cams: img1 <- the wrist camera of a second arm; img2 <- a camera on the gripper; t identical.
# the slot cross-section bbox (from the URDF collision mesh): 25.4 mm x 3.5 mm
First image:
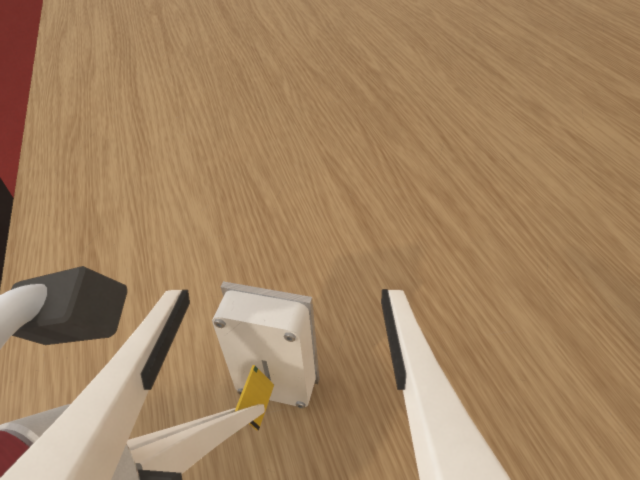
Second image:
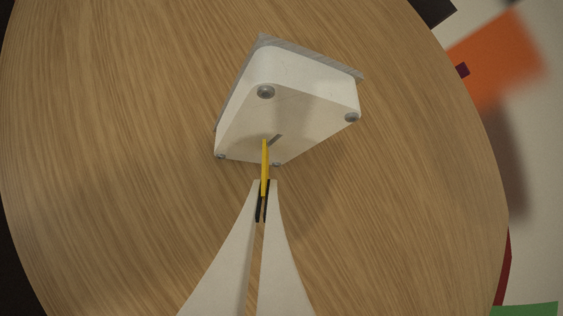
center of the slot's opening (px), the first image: [266, 370]
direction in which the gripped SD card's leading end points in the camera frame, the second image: [0.00, -0.95, 0.32]
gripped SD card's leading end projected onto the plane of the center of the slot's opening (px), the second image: [266, 143]
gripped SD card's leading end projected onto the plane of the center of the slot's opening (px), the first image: [264, 372]

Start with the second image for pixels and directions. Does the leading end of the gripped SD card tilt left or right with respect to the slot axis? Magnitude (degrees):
0°
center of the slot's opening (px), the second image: [271, 142]
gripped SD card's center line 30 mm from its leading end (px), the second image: [264, 196]
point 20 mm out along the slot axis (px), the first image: [256, 398]
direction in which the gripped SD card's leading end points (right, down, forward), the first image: [0.25, -0.70, 0.67]
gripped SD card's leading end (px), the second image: [266, 146]

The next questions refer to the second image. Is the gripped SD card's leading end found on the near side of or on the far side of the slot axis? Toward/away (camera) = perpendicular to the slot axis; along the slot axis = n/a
far side

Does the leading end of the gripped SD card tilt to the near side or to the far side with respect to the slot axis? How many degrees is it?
0°
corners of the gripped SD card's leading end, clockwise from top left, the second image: [262, 138], [266, 138], [269, 153], [265, 153]
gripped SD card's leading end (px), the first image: [263, 375]

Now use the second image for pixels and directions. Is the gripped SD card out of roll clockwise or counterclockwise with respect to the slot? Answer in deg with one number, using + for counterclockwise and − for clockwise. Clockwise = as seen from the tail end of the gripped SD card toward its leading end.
27

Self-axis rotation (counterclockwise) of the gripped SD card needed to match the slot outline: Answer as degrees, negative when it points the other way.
-27
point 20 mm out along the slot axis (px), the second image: [270, 175]
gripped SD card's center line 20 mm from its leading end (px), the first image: [253, 403]

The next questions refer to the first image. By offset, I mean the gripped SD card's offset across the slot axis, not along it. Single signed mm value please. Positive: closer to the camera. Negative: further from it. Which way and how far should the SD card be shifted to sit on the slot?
4.0
